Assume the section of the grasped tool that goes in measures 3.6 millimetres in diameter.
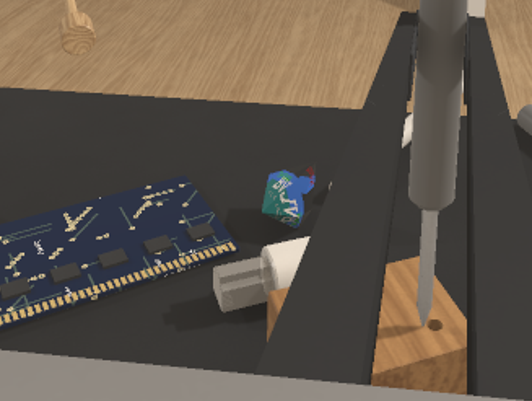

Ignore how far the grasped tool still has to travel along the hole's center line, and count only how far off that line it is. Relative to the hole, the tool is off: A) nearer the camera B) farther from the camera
A

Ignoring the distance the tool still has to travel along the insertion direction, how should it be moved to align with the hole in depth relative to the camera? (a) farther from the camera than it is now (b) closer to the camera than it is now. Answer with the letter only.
a

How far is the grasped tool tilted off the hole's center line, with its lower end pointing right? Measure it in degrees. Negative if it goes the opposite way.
0

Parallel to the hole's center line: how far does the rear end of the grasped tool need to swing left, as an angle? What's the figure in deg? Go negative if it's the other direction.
0

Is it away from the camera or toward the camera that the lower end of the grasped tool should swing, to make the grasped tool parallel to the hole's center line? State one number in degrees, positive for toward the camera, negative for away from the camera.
-2

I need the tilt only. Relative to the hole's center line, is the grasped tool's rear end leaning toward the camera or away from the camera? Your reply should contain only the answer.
away

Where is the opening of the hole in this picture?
(434, 324)

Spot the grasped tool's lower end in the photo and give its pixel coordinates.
(423, 326)

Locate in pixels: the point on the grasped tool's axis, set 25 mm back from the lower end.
(429, 227)

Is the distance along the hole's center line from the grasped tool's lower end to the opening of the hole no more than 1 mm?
yes

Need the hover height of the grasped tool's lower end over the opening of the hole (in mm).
0.2

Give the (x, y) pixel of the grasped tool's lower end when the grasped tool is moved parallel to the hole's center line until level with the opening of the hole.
(422, 326)

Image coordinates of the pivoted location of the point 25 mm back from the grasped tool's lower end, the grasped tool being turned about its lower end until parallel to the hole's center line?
(429, 229)

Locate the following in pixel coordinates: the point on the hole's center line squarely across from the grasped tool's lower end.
(434, 324)
